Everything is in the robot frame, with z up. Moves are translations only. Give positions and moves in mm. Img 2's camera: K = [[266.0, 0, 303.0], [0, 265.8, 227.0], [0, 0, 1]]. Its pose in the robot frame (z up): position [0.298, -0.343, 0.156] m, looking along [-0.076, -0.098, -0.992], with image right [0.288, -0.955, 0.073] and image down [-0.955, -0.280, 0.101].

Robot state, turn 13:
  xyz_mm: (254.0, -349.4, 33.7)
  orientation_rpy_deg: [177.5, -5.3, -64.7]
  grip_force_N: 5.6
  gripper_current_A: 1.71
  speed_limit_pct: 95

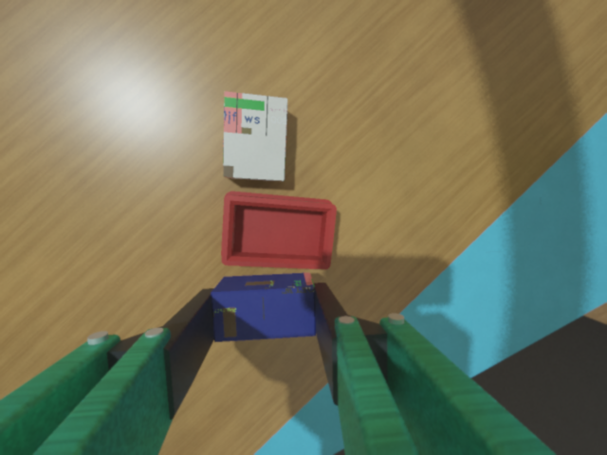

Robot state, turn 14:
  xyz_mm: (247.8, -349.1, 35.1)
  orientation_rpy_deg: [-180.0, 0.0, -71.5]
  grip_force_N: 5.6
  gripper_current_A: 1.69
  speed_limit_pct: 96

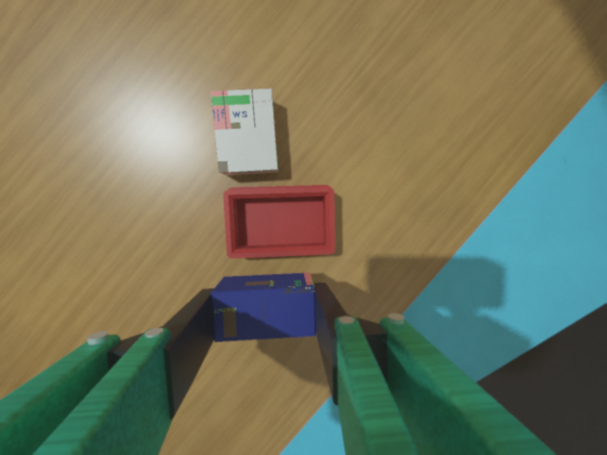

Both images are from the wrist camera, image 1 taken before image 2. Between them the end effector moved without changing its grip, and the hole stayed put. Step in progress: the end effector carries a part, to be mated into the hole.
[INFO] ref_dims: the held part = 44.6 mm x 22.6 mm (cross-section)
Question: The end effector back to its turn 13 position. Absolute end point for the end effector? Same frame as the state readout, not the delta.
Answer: (254.0, -349.4, 33.7)

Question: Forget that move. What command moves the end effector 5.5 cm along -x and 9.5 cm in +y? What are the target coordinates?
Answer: (192.8, -254.1, 35.1)

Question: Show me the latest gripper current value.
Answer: 1.69 A

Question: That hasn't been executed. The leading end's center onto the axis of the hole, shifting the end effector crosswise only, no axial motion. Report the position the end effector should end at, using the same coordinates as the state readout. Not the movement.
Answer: (286.0, -344.7, 35.1)
